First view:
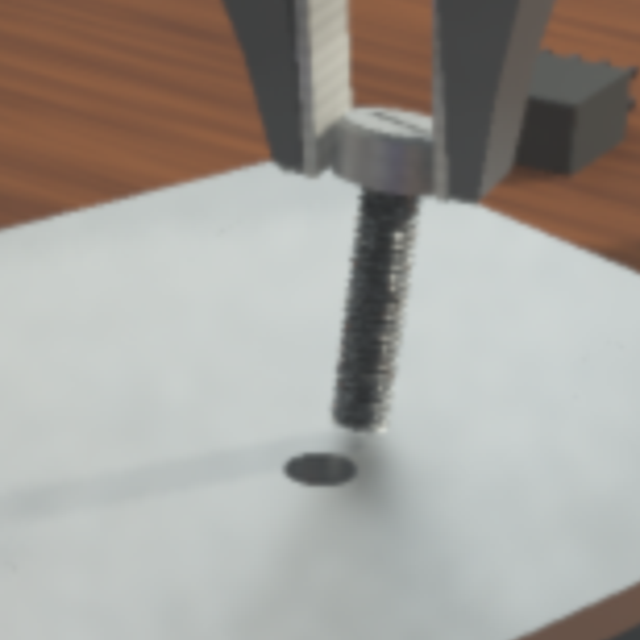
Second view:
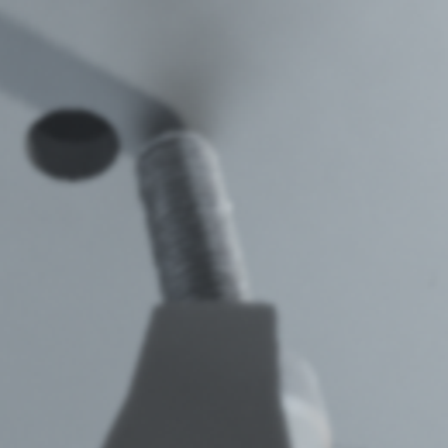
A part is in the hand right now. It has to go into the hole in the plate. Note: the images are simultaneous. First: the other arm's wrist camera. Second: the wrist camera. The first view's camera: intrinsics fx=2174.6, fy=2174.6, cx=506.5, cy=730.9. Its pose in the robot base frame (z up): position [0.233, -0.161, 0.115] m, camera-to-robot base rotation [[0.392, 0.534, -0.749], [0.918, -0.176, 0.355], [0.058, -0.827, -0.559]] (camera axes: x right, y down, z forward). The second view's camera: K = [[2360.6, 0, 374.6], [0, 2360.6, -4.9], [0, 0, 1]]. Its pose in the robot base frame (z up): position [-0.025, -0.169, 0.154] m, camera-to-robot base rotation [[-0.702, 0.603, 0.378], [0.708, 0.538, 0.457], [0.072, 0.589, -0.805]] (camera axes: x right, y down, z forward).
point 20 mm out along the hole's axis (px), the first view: (323, 265)
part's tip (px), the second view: (174, 160)
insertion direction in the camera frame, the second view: [-0.07, -0.59, 0.80]
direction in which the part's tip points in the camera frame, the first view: [-0.16, 0.88, 0.45]
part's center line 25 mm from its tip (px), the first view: (395, 160)
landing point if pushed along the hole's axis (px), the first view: (358, 439)
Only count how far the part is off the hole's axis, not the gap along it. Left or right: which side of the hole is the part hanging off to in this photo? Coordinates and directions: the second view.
right
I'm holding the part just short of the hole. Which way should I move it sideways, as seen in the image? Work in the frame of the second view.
Left.
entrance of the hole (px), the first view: (320, 469)
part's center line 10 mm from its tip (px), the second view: (197, 257)
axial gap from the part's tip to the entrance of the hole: 1.7 mm
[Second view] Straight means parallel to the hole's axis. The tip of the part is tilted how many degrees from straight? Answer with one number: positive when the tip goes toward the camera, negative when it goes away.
+2°
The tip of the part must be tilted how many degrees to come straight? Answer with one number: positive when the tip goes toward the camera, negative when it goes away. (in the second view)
-2°
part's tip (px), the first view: (359, 422)
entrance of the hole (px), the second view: (72, 145)
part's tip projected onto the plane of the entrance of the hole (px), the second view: (174, 145)
